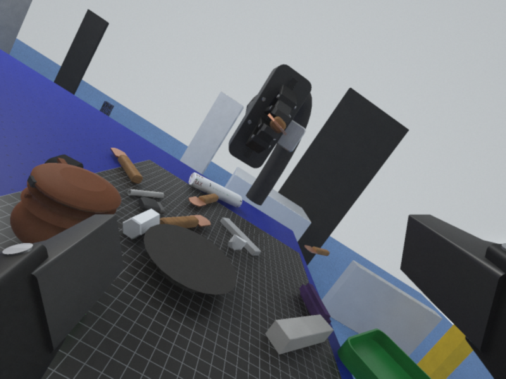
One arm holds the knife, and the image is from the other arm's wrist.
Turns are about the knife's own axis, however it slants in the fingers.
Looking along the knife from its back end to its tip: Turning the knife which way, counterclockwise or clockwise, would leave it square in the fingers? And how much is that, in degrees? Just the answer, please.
15° clockwise
